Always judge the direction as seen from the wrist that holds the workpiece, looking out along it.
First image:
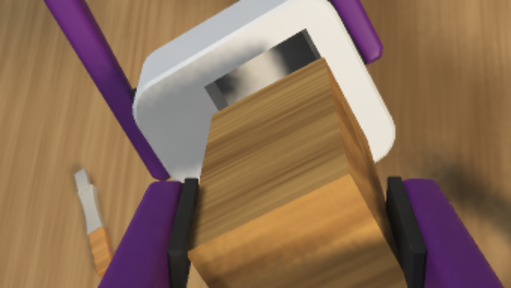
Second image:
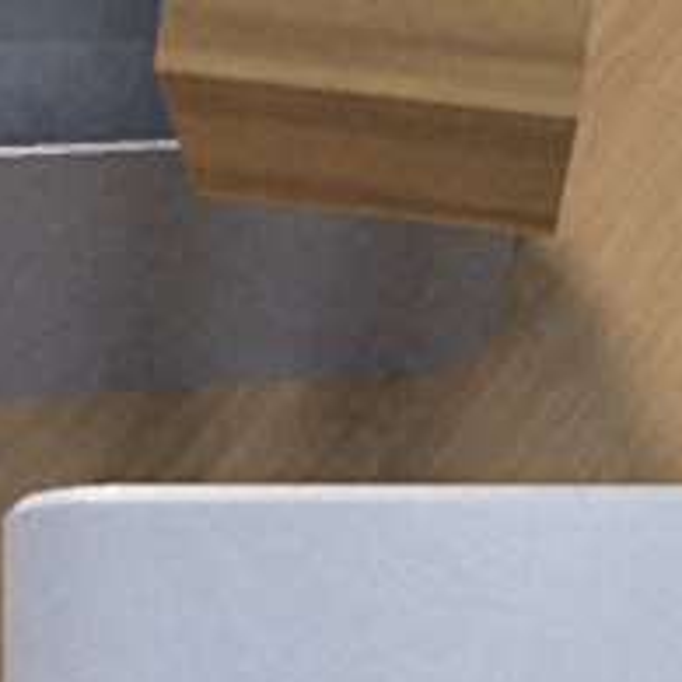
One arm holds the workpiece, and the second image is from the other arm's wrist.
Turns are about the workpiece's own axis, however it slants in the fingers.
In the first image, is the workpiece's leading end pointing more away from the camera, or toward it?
away

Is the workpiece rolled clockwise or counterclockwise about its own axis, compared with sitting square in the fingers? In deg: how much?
counterclockwise, 27.9 deg

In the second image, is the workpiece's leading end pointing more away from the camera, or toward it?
toward
